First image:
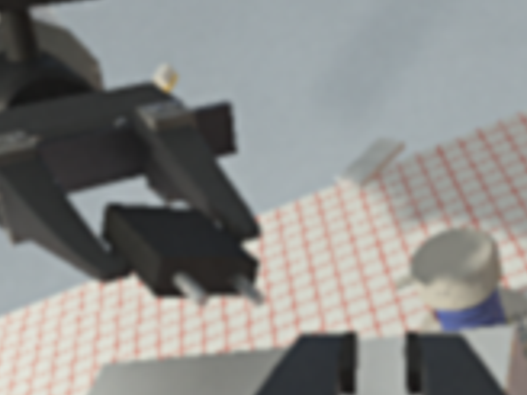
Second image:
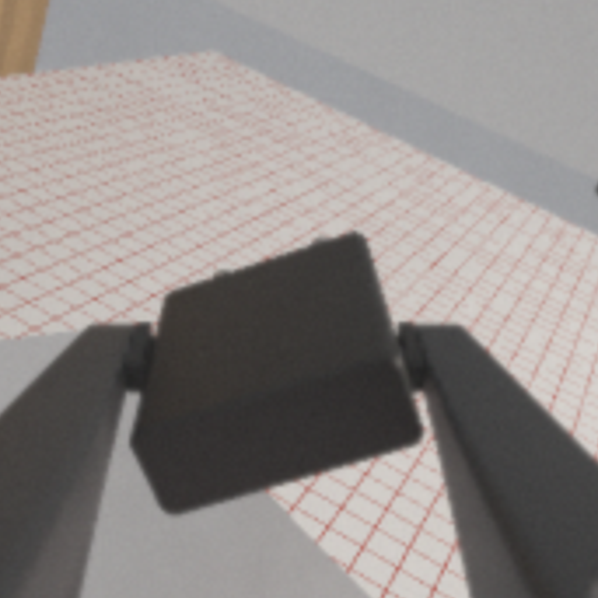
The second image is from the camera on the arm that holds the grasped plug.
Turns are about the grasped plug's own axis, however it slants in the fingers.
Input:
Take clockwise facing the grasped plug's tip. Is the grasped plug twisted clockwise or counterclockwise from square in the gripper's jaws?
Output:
Clockwise

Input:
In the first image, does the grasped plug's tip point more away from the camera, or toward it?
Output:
Toward

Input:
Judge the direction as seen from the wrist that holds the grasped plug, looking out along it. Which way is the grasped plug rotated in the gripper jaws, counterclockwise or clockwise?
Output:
Counterclockwise

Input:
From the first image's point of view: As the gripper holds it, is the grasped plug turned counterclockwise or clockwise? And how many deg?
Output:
Clockwise, 19°
